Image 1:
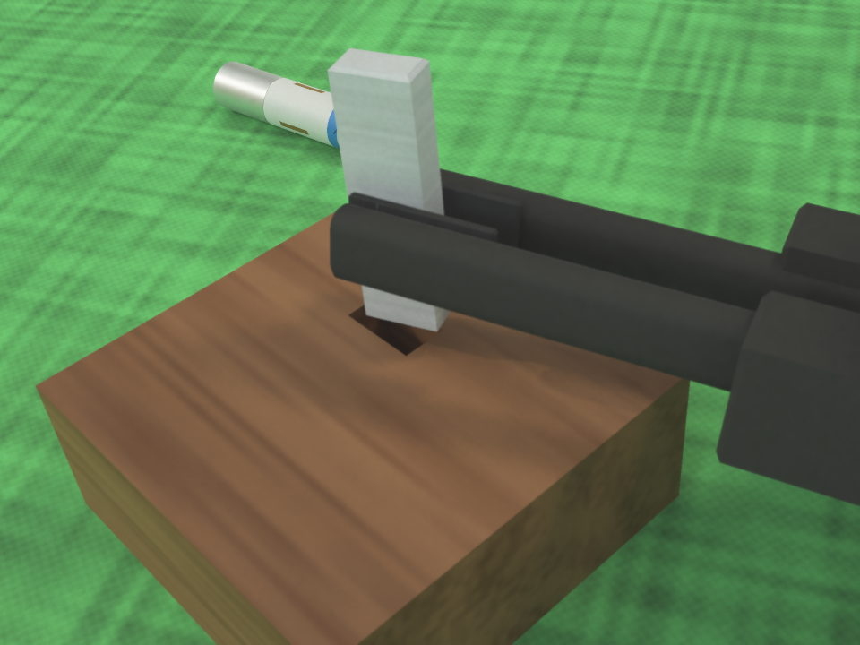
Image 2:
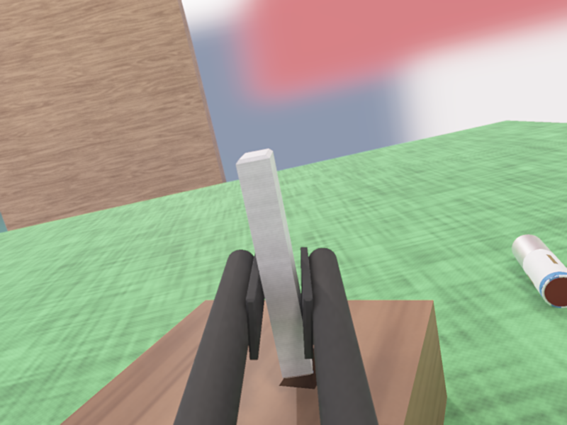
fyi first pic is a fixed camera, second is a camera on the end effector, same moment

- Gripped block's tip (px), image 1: [410, 314]
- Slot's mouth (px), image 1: [395, 322]
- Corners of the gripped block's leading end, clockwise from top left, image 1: [385, 298], [447, 312], [435, 331], [372, 316]
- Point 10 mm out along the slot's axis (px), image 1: [390, 282]
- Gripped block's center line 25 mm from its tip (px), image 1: [396, 205]
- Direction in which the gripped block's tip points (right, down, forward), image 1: [0.09, 0.76, 0.65]
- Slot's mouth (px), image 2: [308, 366]
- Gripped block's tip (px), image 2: [298, 361]
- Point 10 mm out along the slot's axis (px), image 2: [301, 332]
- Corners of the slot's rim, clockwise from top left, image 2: [303, 347], [336, 349], [314, 389], [278, 385]
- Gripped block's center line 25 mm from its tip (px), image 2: [278, 268]
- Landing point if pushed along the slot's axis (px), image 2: [301, 378]
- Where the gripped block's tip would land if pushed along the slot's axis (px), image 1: [412, 334]
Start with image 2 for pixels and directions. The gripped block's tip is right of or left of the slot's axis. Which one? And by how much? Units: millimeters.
2 mm left
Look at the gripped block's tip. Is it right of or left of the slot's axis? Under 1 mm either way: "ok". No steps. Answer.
Left
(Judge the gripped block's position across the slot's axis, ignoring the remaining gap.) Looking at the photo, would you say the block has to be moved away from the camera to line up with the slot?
Yes
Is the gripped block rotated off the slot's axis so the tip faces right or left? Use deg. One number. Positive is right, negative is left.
-1
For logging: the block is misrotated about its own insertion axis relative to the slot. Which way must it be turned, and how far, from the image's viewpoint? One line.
clockwise 23 degrees
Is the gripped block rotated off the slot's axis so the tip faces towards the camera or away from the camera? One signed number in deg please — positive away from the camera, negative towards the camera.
-1
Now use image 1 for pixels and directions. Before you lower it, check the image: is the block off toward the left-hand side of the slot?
No
